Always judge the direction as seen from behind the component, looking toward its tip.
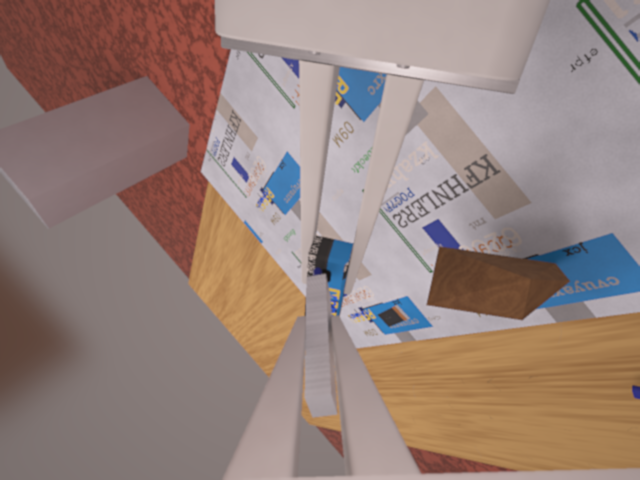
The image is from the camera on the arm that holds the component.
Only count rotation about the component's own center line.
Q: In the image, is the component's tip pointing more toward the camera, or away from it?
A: away
